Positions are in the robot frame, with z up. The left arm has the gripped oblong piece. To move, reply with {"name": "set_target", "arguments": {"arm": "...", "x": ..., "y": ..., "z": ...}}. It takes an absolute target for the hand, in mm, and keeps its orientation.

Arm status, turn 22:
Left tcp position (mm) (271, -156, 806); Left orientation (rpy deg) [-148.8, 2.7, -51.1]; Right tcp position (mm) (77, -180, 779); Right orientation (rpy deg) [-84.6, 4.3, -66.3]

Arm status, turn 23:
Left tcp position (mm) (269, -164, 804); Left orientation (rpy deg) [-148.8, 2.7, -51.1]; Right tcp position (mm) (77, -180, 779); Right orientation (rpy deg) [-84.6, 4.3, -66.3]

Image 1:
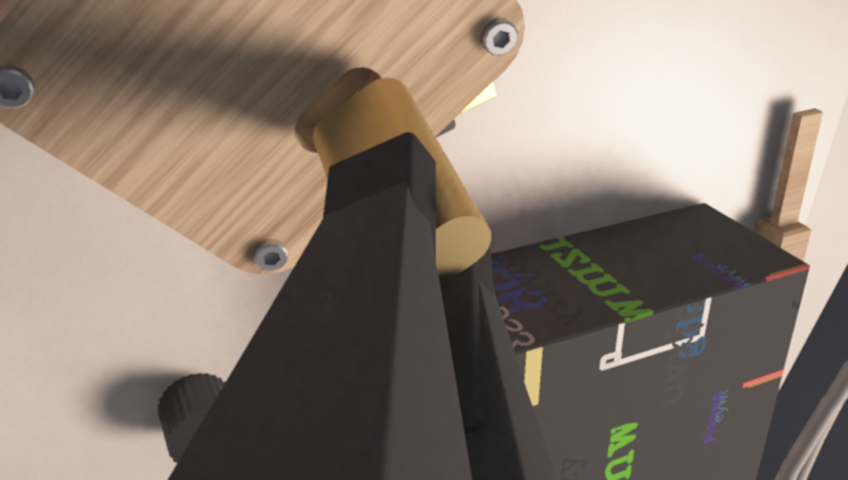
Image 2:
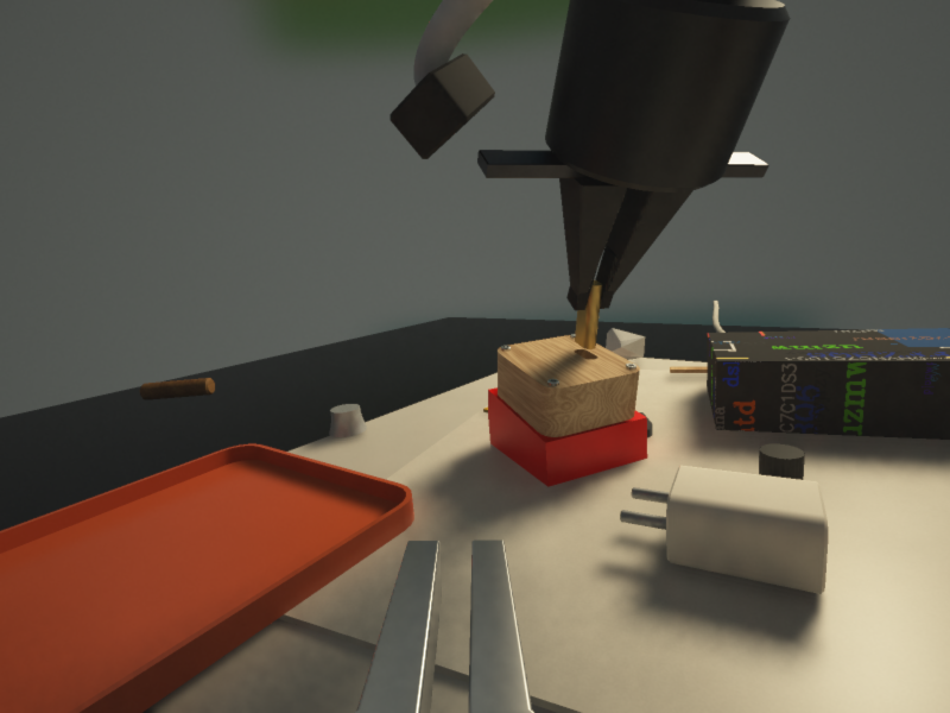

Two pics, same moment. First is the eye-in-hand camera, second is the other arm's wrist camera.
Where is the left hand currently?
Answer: (269, -164, 804)
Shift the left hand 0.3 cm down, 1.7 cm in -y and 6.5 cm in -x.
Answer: {"name": "set_target", "arguments": {"arm": "left", "x": 204, "y": -181, "z": 801}}
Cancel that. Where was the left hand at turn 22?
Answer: (271, -156, 806)
